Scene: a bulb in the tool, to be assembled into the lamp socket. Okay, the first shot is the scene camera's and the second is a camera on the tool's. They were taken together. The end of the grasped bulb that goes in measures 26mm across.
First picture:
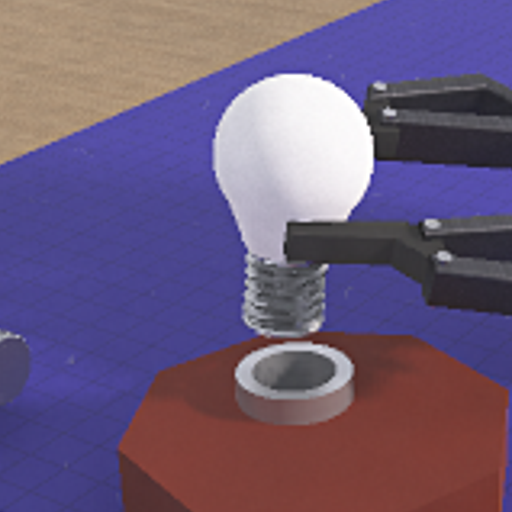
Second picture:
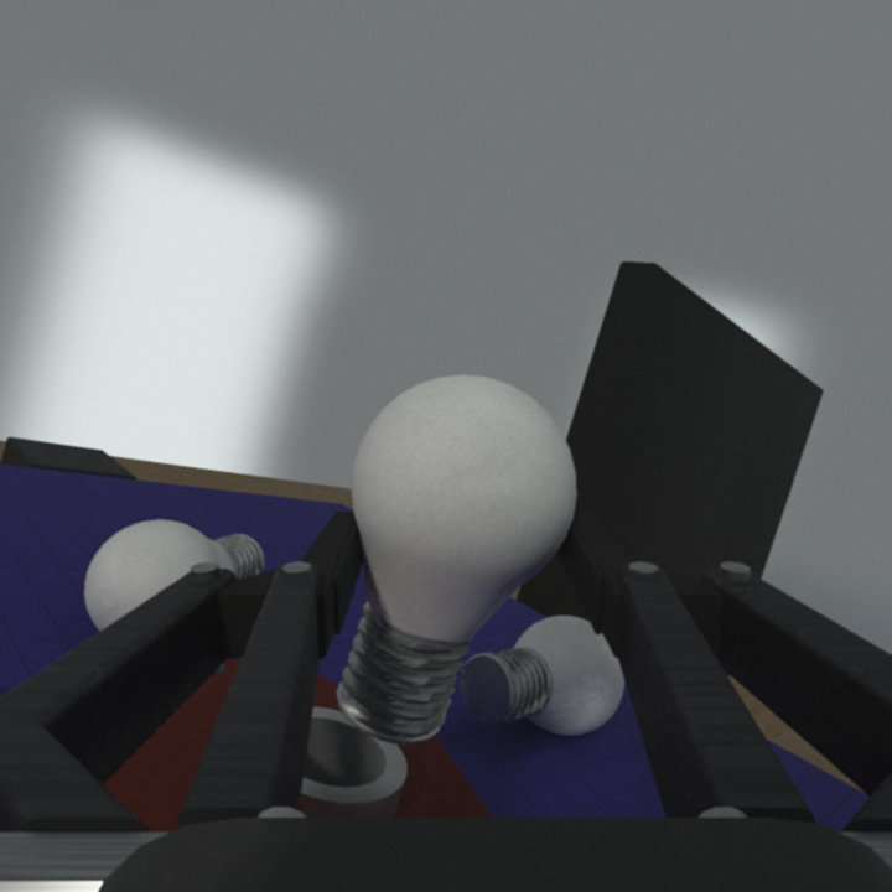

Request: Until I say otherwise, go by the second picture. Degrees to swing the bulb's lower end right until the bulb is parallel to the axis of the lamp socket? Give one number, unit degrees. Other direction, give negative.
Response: 1
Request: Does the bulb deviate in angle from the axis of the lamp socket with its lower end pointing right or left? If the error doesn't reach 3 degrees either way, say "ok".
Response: ok
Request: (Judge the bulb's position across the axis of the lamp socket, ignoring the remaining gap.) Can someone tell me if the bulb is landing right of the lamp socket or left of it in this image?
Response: It's landing right of it.
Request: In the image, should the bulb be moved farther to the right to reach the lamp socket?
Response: No
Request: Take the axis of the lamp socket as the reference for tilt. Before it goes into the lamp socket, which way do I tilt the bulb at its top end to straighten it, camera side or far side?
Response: Far side
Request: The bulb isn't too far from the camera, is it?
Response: Yes, it is.
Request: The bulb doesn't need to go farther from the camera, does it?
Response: No, it doesn't.
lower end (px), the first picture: (282, 322)
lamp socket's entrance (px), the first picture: (294, 370)
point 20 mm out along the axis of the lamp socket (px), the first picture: (291, 313)
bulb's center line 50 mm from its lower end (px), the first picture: (292, 173)
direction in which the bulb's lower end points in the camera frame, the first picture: [-0.08, 0.91, 0.41]
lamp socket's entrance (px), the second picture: (330, 749)
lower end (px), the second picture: (388, 710)
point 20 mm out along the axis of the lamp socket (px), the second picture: (354, 668)
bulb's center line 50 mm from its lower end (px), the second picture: (455, 510)
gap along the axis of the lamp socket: 12.1 mm
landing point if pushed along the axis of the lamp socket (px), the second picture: (374, 758)
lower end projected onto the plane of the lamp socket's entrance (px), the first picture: (284, 355)
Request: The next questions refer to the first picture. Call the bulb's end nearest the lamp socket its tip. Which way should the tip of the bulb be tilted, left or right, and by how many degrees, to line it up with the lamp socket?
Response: Right, 6 degrees
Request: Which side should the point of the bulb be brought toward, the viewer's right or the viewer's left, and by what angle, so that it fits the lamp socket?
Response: The viewer's right, 6°
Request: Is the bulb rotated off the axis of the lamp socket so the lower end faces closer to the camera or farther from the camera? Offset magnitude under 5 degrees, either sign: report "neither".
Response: neither
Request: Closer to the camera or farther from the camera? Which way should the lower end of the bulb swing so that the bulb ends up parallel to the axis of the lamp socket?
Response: farther
